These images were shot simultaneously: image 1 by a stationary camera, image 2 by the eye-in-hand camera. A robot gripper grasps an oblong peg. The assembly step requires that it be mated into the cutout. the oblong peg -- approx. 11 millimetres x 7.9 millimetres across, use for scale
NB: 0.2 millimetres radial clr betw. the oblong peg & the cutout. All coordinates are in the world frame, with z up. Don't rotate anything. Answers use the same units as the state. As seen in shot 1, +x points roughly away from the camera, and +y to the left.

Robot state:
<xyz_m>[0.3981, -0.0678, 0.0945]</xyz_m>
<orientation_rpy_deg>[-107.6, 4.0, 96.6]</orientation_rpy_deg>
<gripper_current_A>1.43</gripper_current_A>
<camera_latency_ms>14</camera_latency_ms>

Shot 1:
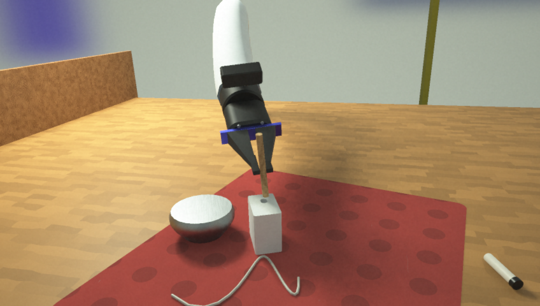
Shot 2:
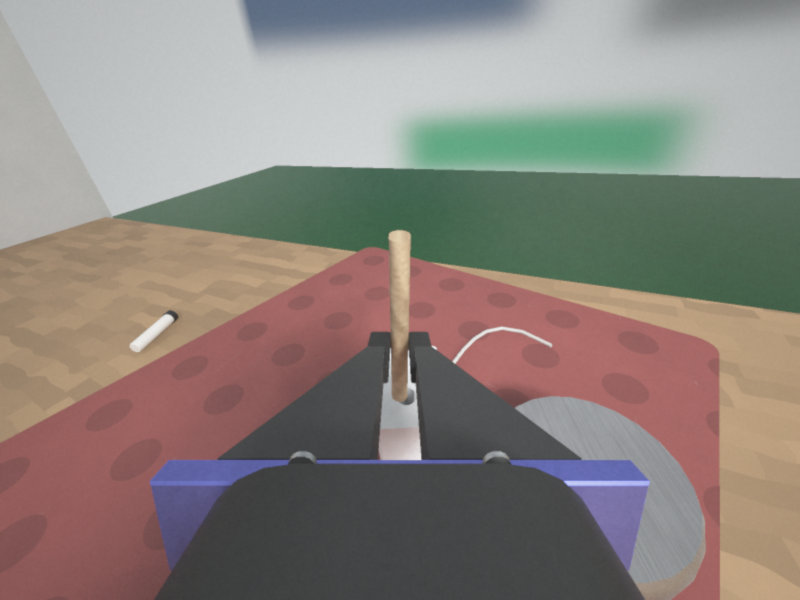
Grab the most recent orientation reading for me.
[-107.6, 4.0, 96.6]

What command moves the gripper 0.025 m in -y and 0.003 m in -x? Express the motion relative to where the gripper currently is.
[-0.0030, -0.0250, 0.0000]
